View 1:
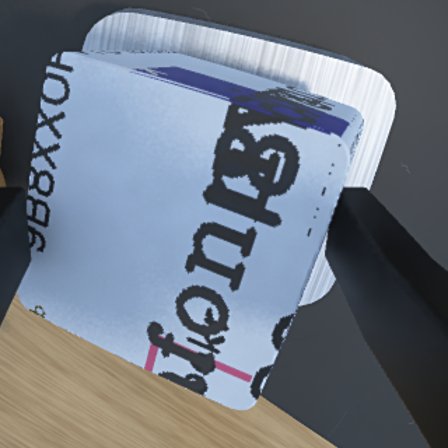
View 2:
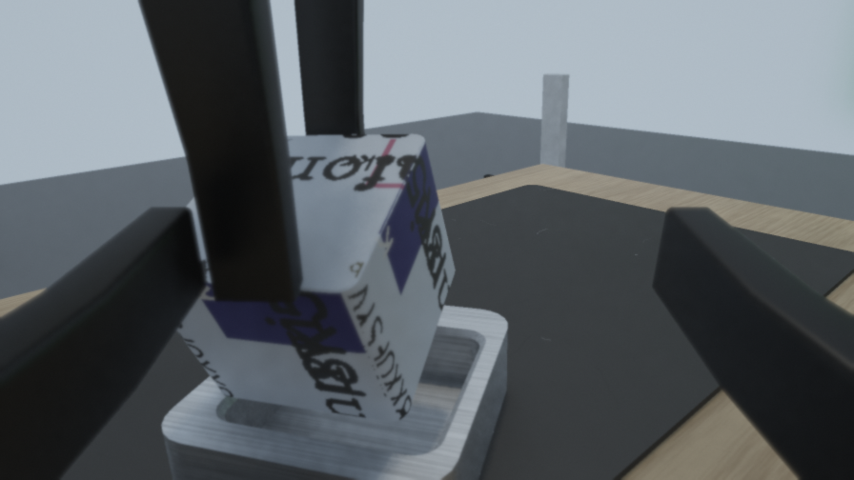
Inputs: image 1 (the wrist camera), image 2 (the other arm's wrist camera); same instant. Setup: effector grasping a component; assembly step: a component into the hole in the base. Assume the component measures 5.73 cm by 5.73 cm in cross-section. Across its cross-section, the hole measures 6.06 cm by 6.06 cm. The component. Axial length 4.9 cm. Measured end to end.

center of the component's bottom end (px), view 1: (230, 180)
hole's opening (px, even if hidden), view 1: (211, 182)
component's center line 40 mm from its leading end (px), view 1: (171, 225)
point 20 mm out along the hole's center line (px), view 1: (215, 211)
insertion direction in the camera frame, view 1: [0.00, -0.43, 0.90]
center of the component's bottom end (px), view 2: (344, 326)
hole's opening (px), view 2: (362, 370)
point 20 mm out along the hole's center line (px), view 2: (358, 310)
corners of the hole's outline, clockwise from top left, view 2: (214, 414), (318, 314), (483, 334), (429, 453)
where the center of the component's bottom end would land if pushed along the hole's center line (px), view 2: (347, 362)
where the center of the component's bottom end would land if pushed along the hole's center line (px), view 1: (226, 164)
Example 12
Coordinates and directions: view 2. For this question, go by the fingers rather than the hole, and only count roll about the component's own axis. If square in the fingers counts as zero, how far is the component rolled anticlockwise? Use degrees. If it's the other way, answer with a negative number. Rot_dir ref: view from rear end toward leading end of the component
-14.4
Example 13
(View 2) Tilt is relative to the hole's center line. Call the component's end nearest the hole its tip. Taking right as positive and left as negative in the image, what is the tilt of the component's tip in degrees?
12.7°
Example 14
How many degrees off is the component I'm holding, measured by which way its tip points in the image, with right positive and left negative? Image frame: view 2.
12.7°
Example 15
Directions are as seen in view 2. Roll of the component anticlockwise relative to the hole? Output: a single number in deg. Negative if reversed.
-1.2
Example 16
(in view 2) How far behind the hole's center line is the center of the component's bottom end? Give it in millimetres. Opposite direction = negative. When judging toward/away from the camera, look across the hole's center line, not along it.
6
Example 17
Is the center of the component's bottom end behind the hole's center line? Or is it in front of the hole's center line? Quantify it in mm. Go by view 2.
behind, 6 mm
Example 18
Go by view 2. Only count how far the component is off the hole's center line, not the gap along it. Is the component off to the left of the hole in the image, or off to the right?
It's off to the left.
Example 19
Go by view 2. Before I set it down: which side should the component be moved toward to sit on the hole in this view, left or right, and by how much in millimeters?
Right, 4 millimeters
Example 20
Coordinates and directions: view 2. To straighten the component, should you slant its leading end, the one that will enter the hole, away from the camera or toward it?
toward
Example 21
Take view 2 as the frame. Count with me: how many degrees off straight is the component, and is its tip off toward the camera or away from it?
20.2 degrees, away from the camera.
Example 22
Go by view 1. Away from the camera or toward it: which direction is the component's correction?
Away from the camera.
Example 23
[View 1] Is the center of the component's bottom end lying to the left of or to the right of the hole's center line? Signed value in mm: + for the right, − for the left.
5
